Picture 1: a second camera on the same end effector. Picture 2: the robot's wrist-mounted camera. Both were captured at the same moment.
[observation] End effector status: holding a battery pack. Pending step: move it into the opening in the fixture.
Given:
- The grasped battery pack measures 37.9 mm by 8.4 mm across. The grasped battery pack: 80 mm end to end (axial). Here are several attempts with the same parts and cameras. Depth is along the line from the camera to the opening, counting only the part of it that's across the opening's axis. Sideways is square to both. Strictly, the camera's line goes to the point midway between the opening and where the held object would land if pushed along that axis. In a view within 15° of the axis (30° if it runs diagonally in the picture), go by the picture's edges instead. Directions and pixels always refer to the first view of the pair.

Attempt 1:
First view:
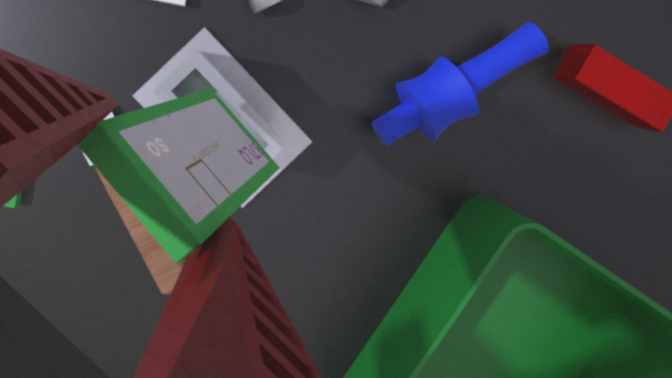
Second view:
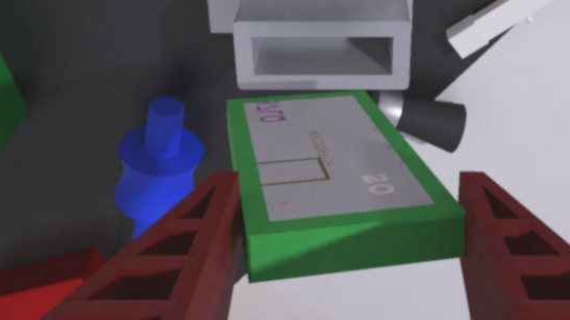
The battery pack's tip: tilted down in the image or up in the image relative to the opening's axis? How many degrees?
Up, 2.6°

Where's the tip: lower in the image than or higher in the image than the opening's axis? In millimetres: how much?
Lower, 3.4 mm

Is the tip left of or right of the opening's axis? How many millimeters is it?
Right, 5.6 mm
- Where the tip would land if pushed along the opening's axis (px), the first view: [234, 126]

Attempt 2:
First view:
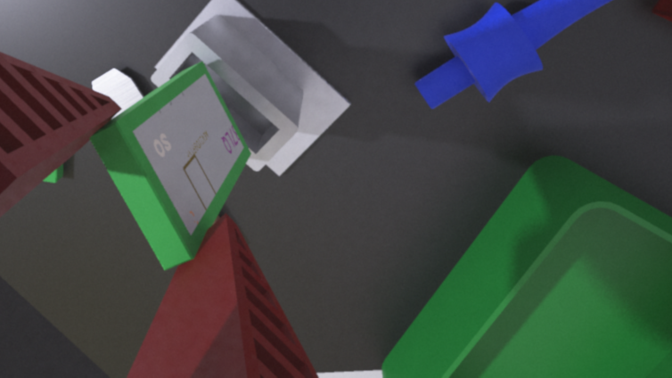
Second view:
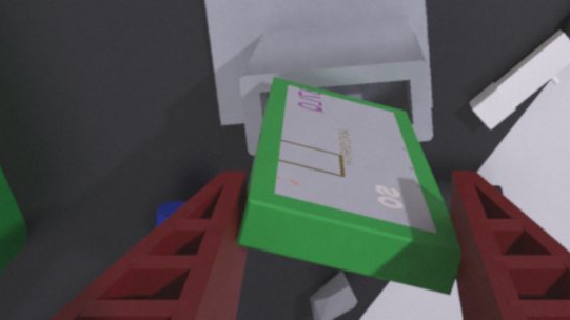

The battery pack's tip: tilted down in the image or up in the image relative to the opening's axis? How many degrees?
Down, 0.9°

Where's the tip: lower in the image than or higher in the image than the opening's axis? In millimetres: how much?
Lower, 1.6 mm

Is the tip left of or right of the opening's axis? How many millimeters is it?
Left, 1.6 mm
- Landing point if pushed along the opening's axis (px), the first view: [220, 108]

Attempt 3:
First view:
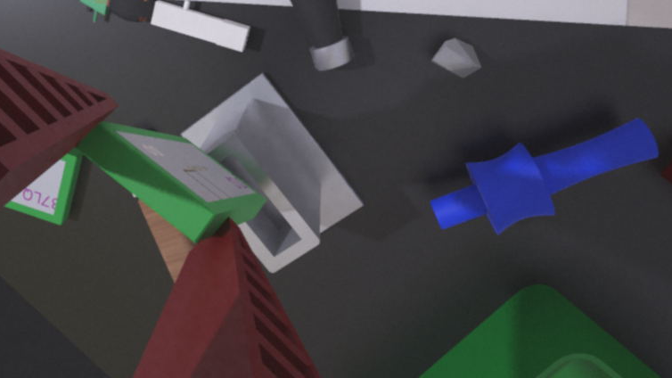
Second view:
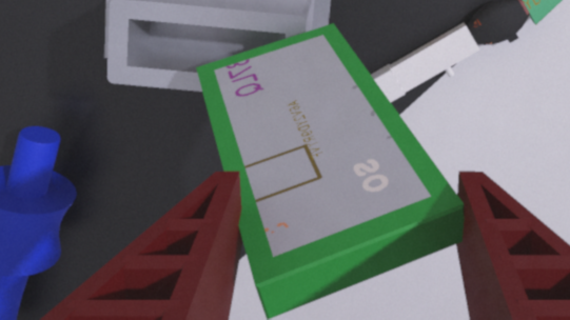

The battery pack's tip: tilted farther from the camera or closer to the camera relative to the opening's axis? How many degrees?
Farther, 19.2°

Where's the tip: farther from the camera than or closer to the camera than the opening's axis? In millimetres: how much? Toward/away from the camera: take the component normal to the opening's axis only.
Closer, 9.0 mm

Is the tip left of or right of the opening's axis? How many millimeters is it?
Left, 15.6 mm
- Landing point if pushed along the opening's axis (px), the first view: [222, 171]

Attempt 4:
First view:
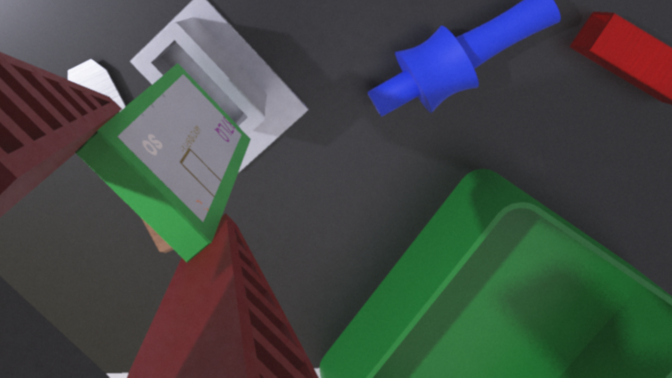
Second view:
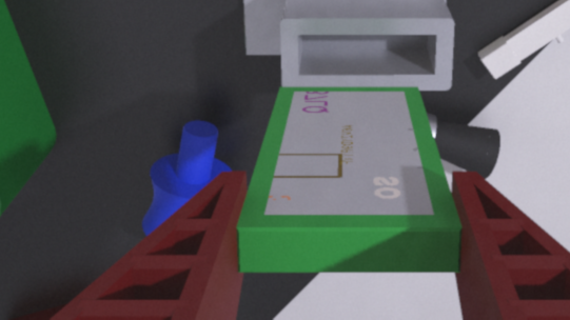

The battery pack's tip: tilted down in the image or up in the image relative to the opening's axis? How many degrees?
Up, 4.9°

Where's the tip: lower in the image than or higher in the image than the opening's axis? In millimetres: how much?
Lower, 2.4 mm

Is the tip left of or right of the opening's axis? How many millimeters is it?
Right, 5.9 mm
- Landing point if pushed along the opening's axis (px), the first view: [214, 96]

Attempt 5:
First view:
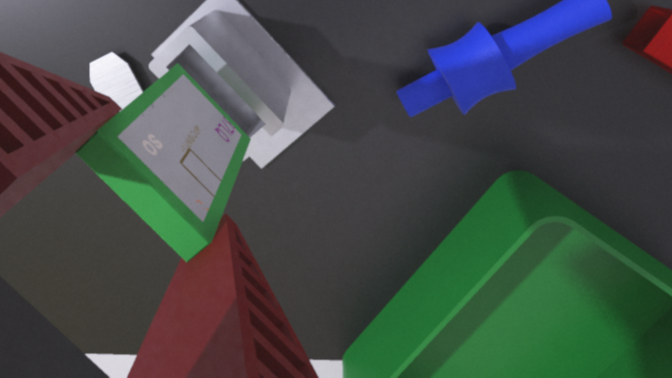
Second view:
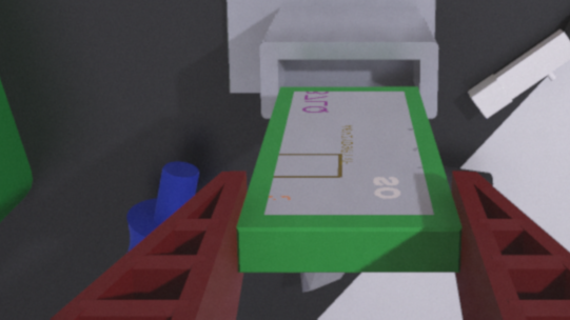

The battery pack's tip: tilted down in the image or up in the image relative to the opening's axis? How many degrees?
0.0°

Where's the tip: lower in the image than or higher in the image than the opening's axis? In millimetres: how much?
0.0 mm

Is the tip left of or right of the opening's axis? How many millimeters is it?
0.0 mm
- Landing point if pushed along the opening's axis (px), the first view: [216, 95]

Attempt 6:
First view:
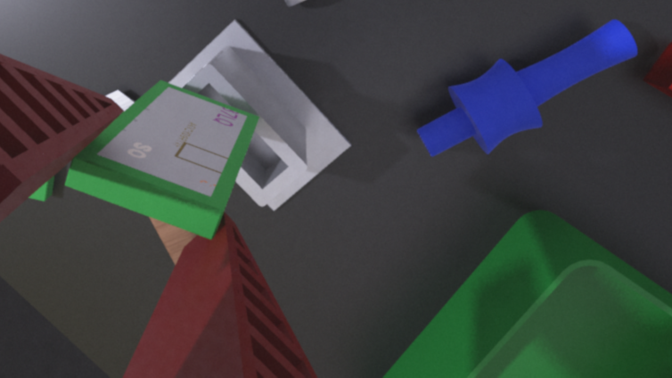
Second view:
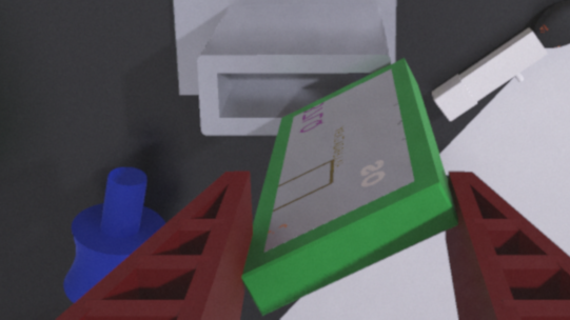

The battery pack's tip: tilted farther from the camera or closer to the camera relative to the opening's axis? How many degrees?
Closer, 3.7°

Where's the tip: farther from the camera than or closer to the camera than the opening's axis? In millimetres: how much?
Closer, 5.3 mm

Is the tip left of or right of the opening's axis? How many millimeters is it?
Left, 14.3 mm
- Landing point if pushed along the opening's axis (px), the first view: [208, 106]
